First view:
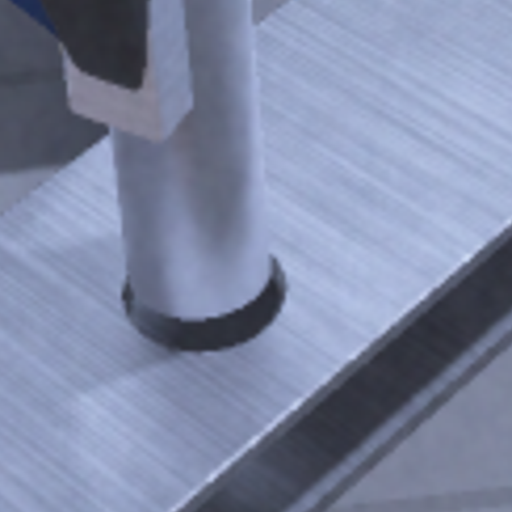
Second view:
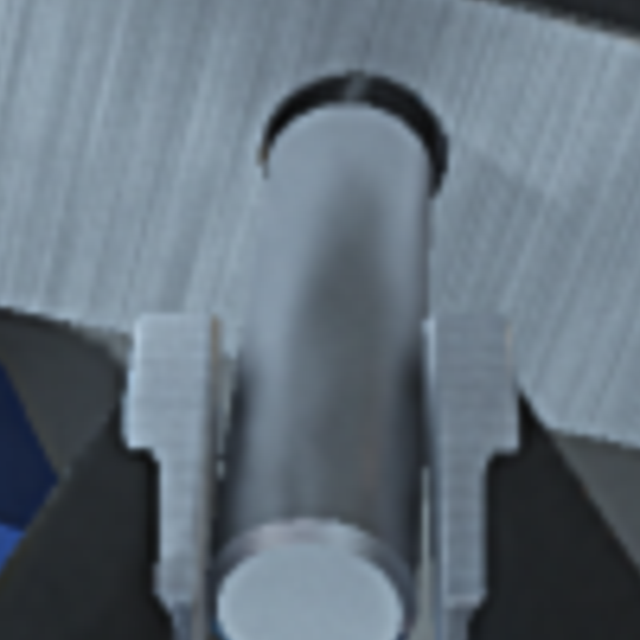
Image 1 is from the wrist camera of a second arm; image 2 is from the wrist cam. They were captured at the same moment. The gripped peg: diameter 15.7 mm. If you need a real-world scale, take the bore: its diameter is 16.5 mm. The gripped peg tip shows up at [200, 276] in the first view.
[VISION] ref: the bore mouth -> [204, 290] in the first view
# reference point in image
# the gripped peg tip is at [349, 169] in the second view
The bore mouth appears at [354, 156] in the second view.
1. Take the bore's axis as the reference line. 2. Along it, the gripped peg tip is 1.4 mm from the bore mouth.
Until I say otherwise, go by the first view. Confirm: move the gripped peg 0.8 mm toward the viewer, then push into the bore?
No. Tilt the gripped peg's back end 3.5° toward the viewer, pivoting on its leading end. Then make that move, and guide it straight in.
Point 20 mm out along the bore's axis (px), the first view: [190, 158]
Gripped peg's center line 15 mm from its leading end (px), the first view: [189, 171]
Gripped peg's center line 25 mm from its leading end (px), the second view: [335, 324]
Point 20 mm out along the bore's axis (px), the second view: [356, 269]
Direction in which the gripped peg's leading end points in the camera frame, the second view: [0.08, -0.61, 0.79]
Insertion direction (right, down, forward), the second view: [0.03, -0.58, 0.81]
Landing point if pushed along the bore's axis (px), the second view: [349, 162]
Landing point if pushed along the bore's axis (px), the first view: [201, 285]
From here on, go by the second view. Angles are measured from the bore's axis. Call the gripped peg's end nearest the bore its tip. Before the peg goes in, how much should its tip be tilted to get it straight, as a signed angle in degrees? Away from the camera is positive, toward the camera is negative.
+1.8°
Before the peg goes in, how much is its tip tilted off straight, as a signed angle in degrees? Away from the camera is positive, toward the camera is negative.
-1.8°
